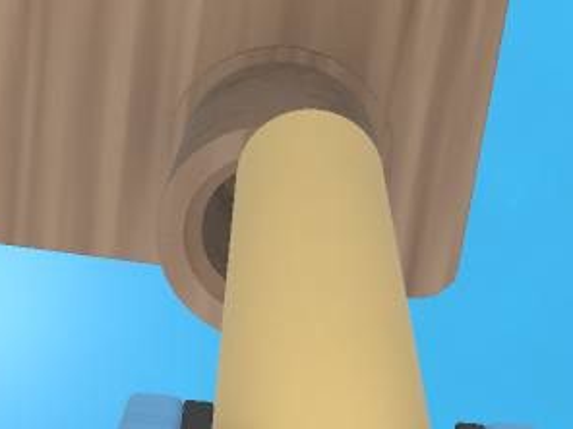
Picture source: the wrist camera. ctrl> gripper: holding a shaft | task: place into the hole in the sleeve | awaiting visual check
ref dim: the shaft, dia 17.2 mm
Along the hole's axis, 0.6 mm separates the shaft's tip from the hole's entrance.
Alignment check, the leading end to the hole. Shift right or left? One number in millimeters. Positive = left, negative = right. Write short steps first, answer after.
Leading end at (309, 178), hole at (272, 237)
Gap along the axis ≈ 0.6 mm
Pushed straight in, it lands at (309, 177)
Its miss has a component of 33.7 px right
Scale that way ≈ 8.43 px/mm
Offset = 33.7 / 8.43 = 4.0 mm
Final answer: 4.0

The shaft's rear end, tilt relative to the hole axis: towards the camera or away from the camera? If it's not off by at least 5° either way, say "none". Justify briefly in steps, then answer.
If it were straight, the shaft would be seen about 19° from end-on
It's seen about 21° from end-on
Its rear end leans 21 - 19 = 2° away from the camera, so its leading end points towards the camera
Final answer: none

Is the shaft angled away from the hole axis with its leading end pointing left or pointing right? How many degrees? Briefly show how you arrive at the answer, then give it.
Leading end at (309, 178)
50 mm back along its center line: (319, 399)
If it were straight, that would be at (304, 375)
The difference has a component of 16.5 px right
At about 12.16 px/mm, that's 16.5 / 12.16 = 1.4 mm
Its rear end leans asin(1.4 / 50) = 2° that way, so its leading end points left
Final answer: 2° left

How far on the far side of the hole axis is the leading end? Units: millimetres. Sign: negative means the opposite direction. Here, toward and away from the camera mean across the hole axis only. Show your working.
Leading end at (309, 178), hole at (272, 237)
Gap along the axis ≈ 0.6 mm
Pushed straight in, it lands at (309, 177)
Its miss has a component of 62.9 px towards the camera
Scale that way ≈ 7.9 px/mm
Offset = 62.9 / 7.9 = 8.0 mm
Final answer: -8.0

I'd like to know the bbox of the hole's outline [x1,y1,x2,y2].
[199, 169, 344, 304]

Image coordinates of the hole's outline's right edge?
(344, 242)

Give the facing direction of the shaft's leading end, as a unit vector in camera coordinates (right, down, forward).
[0.00, -0.37, 0.93]

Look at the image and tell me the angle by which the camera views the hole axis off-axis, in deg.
21
